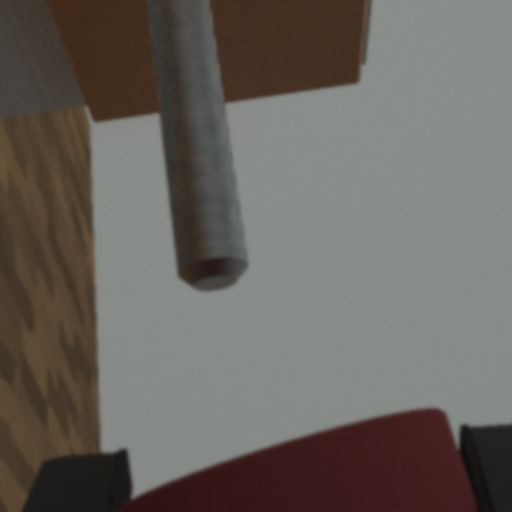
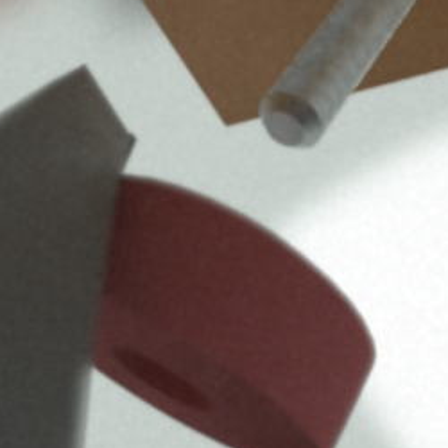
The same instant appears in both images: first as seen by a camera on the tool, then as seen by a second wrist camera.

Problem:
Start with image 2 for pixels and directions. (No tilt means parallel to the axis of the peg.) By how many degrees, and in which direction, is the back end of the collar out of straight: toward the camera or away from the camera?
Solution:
7°, away from the camera
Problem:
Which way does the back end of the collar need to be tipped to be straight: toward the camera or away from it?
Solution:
The back end needs to be tipped toward the camera.
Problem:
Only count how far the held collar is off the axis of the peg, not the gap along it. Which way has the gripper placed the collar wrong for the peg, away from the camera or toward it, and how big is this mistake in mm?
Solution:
Away from the camera, 2 mm.
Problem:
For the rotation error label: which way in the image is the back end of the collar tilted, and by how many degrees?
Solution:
Right, 3°
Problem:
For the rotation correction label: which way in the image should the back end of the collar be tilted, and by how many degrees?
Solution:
Left, 3°
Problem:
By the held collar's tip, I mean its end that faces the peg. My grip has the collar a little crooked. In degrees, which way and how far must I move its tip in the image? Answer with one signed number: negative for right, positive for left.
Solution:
-3°
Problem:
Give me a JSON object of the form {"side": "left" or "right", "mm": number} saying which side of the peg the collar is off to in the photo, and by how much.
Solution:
{"side": "right", "mm": 3}
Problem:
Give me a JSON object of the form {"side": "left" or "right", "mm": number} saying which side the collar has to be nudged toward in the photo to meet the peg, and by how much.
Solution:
{"side": "left", "mm": 3}
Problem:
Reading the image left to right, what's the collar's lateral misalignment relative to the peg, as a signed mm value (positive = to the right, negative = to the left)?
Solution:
+3 mm
